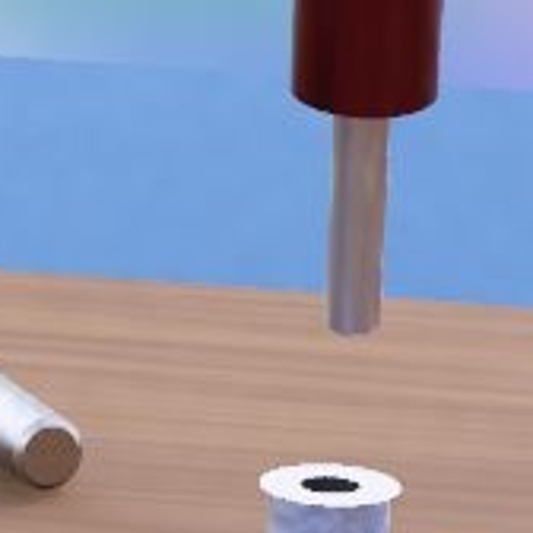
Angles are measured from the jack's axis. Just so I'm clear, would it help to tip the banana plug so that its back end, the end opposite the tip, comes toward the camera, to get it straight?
No
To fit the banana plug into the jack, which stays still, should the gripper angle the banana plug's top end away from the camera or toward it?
Angle the top end 11.2 degrees away from the camera.
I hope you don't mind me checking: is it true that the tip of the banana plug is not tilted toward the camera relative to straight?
Yes
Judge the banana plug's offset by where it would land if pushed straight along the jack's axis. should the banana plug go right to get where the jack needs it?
no
